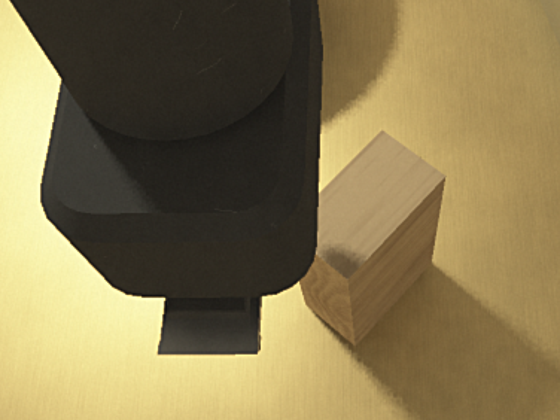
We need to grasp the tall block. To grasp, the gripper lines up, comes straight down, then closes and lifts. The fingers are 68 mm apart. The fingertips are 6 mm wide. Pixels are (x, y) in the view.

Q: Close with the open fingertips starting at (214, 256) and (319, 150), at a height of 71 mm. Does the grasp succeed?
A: No
